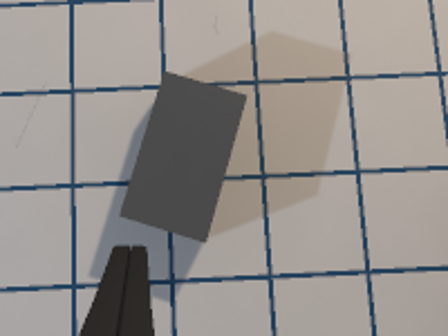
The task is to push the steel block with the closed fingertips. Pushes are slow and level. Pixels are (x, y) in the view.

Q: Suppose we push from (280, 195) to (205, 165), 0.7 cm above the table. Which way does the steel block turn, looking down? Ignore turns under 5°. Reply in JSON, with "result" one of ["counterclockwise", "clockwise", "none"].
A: {"result": "none"}

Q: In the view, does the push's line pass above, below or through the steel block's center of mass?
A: Through it

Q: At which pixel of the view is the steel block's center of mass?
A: (184, 157)

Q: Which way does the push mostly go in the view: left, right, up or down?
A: left
